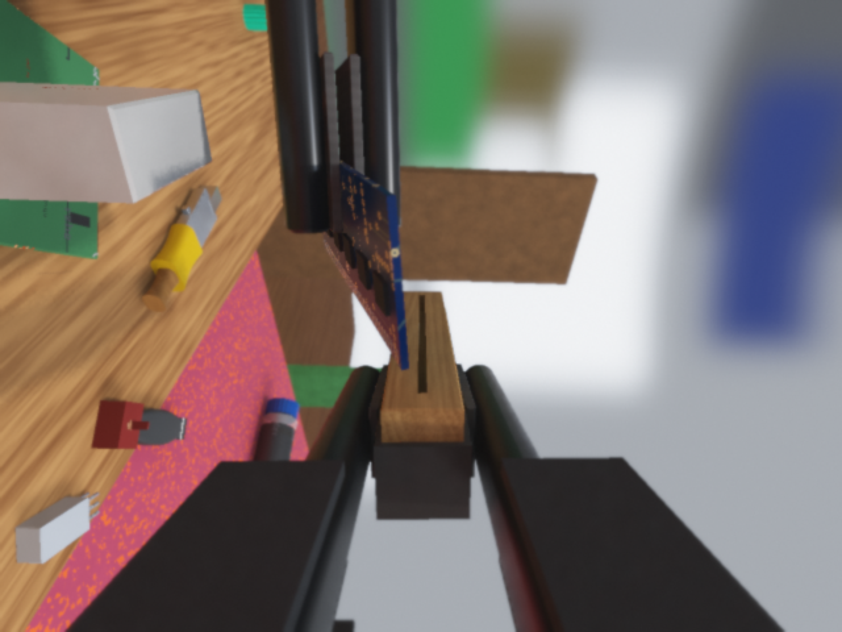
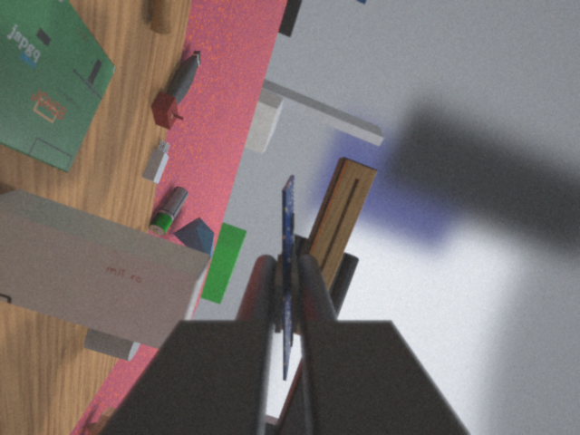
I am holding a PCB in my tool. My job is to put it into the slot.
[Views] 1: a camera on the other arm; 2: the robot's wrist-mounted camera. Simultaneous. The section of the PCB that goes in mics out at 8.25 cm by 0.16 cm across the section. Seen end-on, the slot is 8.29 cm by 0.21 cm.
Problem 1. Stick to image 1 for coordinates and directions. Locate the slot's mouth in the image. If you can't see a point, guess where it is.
(422, 330)
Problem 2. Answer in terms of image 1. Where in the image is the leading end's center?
(355, 292)
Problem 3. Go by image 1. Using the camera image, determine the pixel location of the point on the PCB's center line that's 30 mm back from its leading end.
(340, 176)
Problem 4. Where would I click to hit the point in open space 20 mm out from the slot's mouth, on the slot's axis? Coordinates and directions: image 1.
(421, 260)
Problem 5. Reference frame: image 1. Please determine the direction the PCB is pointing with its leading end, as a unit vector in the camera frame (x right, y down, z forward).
[0.05, 0.89, 0.46]
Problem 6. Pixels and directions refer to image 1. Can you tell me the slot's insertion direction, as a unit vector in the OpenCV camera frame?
[0.00, 0.96, 0.29]
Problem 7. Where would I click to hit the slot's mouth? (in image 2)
(327, 253)
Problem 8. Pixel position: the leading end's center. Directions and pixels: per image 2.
(292, 259)
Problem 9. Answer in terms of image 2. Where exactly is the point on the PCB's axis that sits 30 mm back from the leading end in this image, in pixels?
(285, 290)
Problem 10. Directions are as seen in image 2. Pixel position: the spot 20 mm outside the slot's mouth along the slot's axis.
(332, 264)
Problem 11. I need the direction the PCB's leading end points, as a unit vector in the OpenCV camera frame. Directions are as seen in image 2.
[0.08, -0.30, 0.95]
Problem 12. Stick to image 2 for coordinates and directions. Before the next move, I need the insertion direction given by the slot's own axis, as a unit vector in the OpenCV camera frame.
[-0.03, -0.15, 0.99]
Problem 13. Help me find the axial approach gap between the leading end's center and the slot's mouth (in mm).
12.6 mm
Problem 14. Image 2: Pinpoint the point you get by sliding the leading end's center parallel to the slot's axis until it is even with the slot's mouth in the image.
(291, 253)
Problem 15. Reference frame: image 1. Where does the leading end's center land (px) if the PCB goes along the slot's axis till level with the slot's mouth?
(357, 337)
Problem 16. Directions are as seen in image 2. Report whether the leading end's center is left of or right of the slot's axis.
Left
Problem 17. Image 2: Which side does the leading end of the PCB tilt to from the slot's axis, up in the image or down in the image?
Up
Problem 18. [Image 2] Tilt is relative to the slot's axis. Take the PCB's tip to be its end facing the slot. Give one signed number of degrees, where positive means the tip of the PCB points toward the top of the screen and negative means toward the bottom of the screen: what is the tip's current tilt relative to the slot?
9
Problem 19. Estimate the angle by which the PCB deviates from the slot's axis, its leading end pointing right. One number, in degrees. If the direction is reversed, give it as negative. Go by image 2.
6
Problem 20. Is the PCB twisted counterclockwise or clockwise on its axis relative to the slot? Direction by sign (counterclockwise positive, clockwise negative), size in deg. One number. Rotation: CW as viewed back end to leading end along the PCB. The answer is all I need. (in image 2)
20
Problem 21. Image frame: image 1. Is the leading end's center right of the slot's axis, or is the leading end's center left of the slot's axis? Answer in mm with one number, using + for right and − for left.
-18.0
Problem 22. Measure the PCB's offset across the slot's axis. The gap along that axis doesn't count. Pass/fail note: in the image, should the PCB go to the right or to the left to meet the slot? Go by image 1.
To the right
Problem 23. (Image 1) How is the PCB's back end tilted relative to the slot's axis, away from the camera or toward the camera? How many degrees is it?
Toward, 10°
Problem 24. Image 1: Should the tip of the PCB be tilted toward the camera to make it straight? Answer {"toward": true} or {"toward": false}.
{"toward": true}
